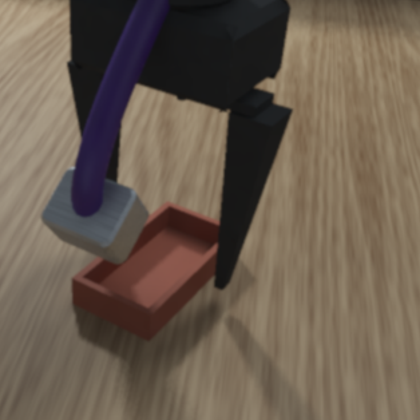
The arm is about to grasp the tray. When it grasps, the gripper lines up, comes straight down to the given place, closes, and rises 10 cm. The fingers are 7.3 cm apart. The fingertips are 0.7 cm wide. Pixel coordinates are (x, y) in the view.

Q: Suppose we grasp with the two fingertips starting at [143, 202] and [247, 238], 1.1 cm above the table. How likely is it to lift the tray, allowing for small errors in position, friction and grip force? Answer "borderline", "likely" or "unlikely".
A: borderline
